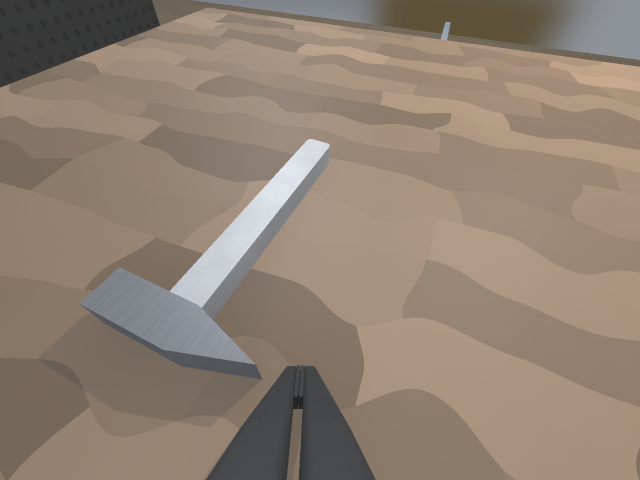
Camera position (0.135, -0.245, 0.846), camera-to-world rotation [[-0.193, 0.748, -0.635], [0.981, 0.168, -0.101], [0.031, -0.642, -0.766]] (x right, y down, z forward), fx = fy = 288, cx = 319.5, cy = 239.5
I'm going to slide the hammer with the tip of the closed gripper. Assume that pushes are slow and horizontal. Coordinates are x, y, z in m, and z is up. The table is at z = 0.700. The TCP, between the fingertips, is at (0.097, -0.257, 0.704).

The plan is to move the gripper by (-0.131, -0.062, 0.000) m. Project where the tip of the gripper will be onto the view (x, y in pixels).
(263, 178)

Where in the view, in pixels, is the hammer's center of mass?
(181, 307)

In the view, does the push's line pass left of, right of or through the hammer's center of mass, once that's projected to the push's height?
Right of it

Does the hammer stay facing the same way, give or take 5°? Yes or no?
No

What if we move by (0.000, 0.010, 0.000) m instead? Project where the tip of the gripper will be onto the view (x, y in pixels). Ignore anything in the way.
(321, 375)
